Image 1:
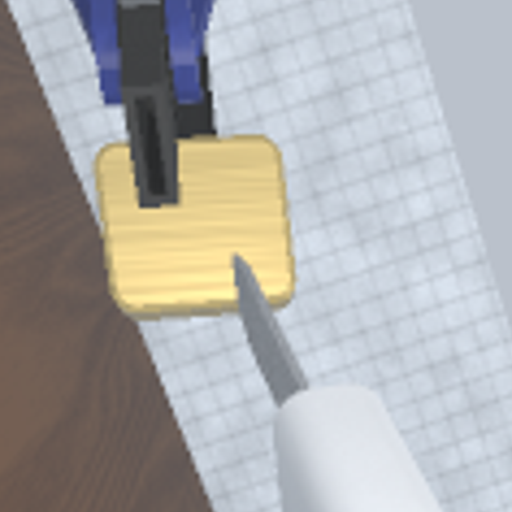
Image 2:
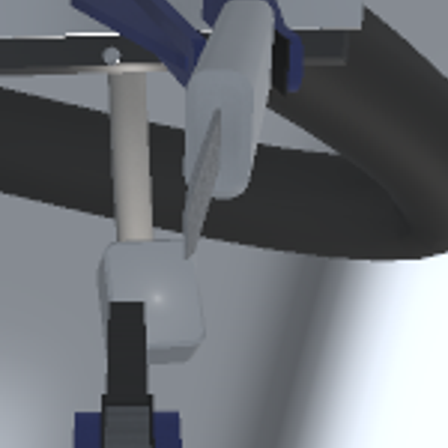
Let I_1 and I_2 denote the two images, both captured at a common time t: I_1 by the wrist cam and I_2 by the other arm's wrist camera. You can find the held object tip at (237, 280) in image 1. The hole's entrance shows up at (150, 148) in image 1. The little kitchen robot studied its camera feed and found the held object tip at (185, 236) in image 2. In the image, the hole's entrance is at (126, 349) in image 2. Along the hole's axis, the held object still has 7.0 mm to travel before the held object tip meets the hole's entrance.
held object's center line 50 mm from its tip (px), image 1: (334, 482)
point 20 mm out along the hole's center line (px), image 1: (152, 214)
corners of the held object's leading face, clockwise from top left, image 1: (231, 253), (236, 253), (242, 307), (238, 307)
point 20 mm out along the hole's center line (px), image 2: (126, 294)
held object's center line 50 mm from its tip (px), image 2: (218, 136)
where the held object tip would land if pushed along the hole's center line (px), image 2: (187, 254)
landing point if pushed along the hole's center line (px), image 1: (234, 257)
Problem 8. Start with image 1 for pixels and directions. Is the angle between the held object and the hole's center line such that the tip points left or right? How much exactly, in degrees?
left, 9.4 deg
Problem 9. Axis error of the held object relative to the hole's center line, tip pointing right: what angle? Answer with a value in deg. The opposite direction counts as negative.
-9.4
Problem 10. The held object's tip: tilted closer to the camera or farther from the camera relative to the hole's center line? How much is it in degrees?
closer, 0.1 deg
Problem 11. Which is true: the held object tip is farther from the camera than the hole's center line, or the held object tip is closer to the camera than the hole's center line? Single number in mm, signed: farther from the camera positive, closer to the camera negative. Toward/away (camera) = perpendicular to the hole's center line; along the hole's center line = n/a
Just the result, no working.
+14
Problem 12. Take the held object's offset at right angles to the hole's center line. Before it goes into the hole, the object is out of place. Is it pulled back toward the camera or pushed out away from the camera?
Pushed out
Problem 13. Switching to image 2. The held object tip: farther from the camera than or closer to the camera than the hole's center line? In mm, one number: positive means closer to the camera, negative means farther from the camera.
+14
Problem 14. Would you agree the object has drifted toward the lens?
Yes
